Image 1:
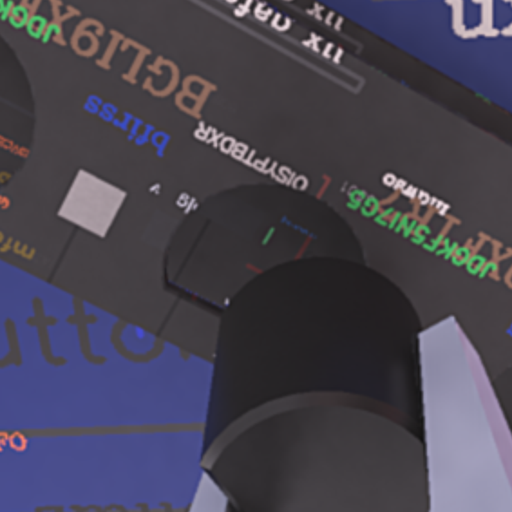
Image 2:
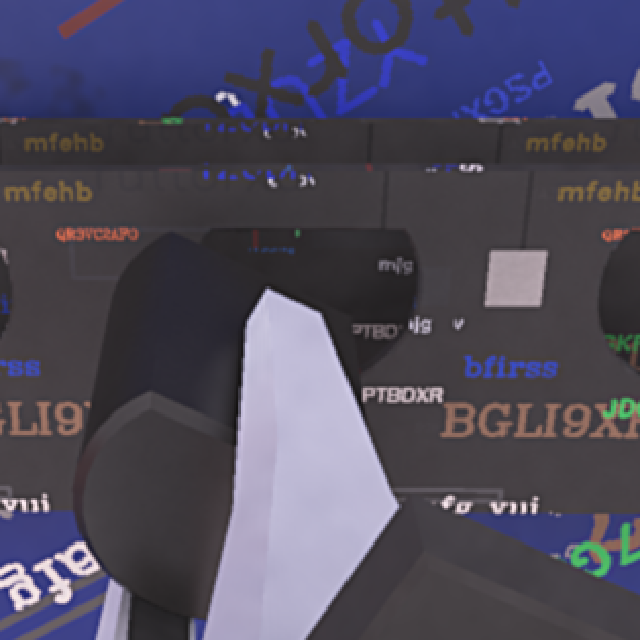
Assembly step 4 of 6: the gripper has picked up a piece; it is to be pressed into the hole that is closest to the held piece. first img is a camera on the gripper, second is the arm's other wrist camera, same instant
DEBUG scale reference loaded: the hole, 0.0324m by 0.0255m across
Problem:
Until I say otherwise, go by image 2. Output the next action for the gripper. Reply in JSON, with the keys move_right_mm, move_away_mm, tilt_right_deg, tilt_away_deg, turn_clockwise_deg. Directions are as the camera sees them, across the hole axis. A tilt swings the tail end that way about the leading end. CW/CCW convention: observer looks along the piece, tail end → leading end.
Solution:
{"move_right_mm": 10.6, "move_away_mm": 1.8, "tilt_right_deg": 1, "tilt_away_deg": -2, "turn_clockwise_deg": -27}
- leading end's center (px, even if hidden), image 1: [319, 350]
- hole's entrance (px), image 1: [265, 280]
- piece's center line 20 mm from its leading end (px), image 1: [321, 419]
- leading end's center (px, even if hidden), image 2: [229, 324]
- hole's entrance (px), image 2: [304, 290]
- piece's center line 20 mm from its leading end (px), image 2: [227, 405]
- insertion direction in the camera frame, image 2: [0.02, -0.45, 0.89]
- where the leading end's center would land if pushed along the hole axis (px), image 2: [228, 285]
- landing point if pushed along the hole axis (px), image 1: [320, 313]
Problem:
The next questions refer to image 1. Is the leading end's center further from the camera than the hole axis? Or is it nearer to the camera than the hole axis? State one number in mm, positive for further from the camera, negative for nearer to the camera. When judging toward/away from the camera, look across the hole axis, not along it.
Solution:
5.2
